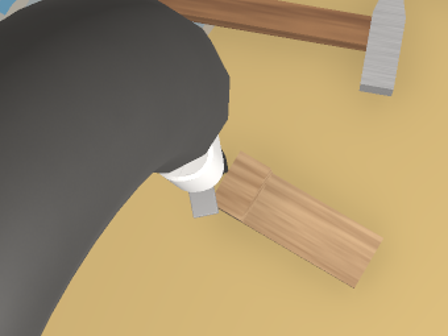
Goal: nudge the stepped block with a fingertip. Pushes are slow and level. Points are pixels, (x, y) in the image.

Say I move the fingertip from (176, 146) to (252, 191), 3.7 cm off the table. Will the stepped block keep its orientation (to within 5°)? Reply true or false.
true
